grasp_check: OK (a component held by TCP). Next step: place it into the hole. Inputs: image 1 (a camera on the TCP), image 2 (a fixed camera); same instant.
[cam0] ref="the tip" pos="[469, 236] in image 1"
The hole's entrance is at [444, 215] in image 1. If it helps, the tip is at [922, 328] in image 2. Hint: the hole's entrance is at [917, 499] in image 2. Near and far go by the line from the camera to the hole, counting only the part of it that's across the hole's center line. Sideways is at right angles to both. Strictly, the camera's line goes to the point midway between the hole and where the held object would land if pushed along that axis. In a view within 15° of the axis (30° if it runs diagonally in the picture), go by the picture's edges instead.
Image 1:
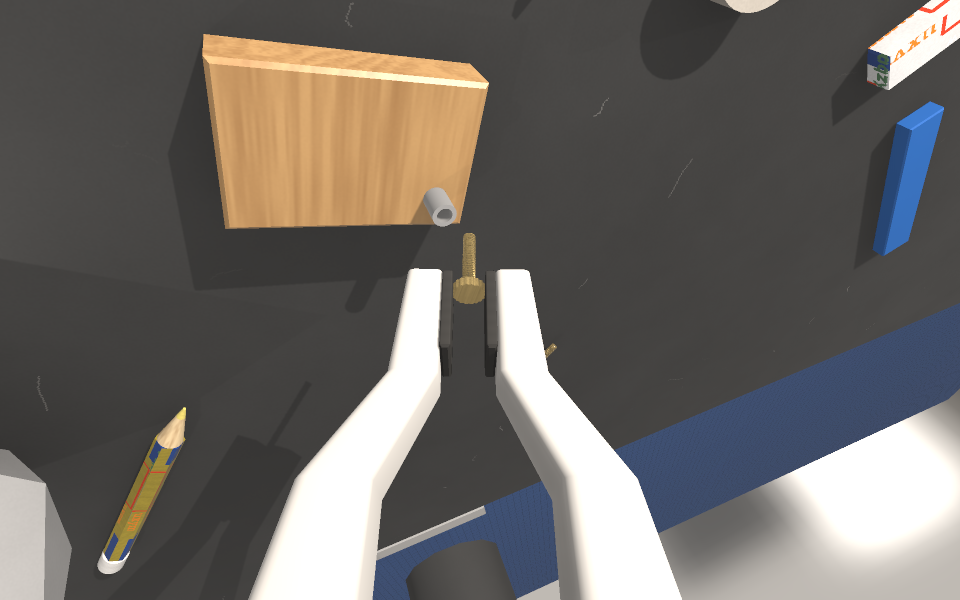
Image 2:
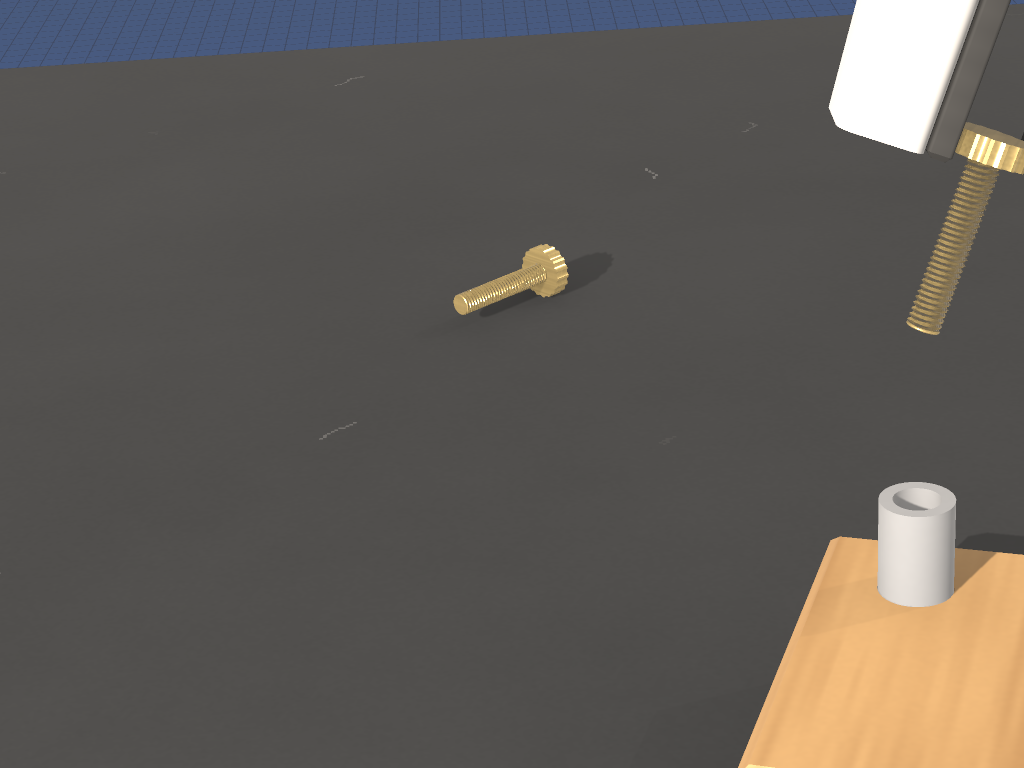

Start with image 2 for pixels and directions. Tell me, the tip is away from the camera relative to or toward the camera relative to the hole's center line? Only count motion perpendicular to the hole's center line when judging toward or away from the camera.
Toward
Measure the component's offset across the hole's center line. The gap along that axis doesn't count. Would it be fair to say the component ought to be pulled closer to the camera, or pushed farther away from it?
pushed
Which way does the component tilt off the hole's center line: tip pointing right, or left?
Left
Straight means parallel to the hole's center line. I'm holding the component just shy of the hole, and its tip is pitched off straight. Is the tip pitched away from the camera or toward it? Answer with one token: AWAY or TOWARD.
TOWARD
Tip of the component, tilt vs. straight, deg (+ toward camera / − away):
11°
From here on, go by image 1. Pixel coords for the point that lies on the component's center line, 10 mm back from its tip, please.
[469, 269]
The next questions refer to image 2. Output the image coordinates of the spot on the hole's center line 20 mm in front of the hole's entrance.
[921, 292]
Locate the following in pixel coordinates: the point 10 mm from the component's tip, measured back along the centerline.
[964, 216]
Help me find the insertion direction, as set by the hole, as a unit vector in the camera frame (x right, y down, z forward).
[0.06, 0.91, 0.41]
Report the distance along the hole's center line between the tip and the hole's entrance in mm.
19.5 mm
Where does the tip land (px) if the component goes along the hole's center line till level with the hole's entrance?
[918, 534]
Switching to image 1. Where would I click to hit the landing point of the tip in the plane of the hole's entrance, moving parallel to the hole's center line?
[444, 194]
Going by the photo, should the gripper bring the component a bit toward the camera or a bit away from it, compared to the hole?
A bit away from the camera, 6.0 mm.
